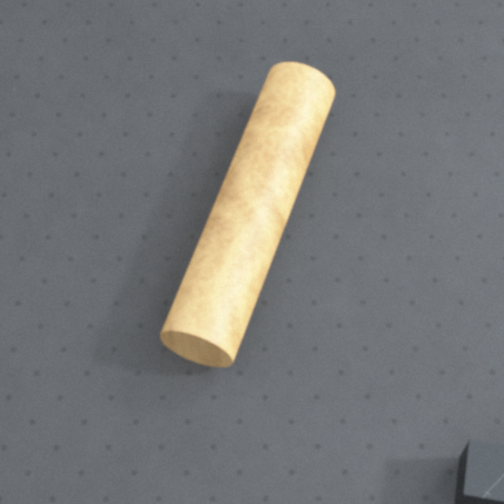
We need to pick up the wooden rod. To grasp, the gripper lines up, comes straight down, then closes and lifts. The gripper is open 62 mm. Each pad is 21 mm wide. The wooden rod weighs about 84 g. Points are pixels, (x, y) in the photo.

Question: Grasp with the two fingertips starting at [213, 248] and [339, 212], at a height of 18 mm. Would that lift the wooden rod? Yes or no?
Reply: No
